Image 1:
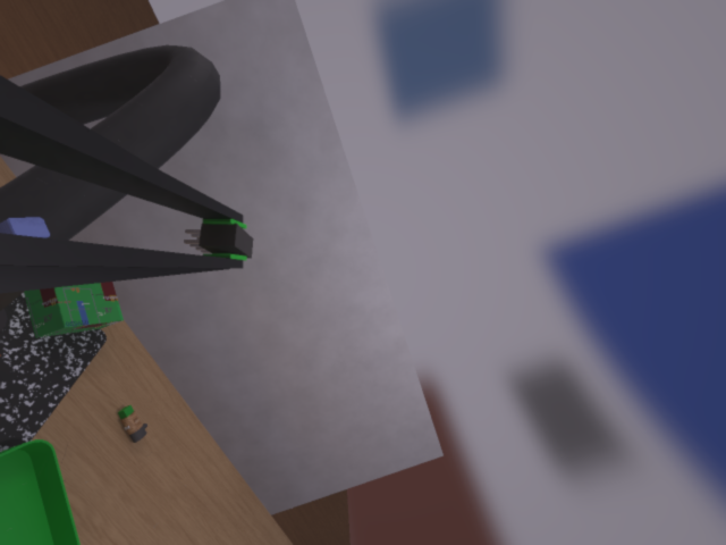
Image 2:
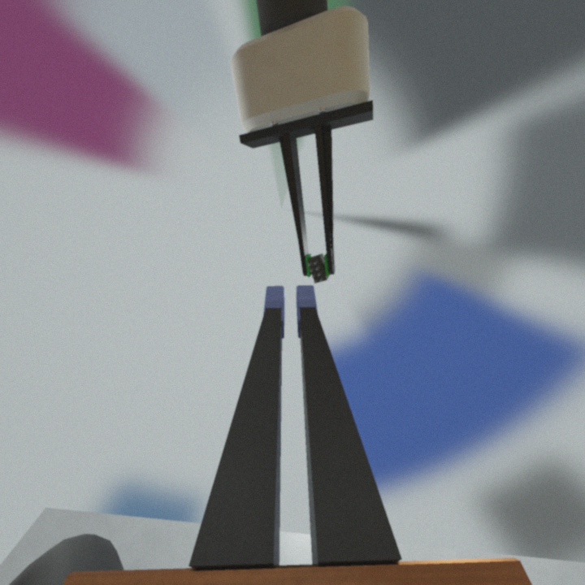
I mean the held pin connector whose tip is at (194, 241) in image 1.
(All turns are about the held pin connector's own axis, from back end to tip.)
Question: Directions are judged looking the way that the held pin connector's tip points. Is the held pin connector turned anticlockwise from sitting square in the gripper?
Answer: No

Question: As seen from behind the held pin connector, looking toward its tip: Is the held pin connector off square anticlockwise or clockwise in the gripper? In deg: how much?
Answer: 13 deg clockwise

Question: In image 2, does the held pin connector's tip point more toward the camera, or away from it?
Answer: Toward
